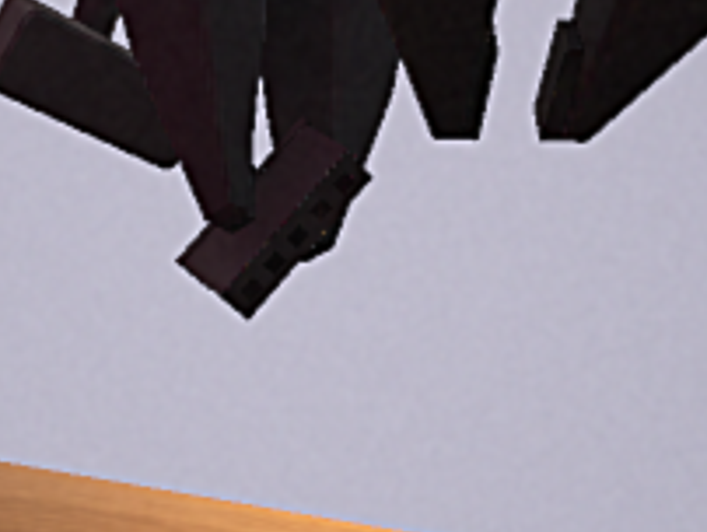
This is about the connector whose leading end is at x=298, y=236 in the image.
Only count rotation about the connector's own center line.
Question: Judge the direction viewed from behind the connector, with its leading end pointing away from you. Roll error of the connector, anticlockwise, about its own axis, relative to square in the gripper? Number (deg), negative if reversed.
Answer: 16
